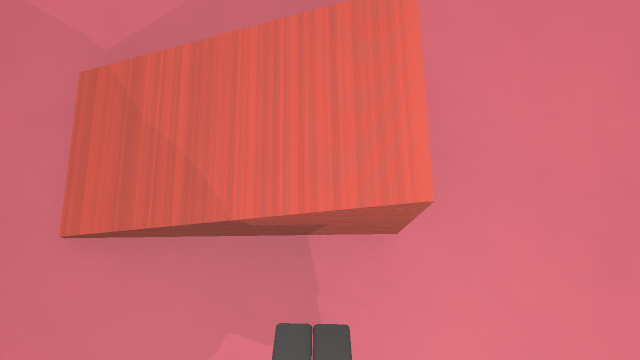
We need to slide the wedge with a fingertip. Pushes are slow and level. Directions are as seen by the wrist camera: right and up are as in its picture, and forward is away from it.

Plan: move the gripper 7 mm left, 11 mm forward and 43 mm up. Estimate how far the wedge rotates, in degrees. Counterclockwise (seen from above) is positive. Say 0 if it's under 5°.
0

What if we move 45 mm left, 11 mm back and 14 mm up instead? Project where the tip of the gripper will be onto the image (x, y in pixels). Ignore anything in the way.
(121, 313)
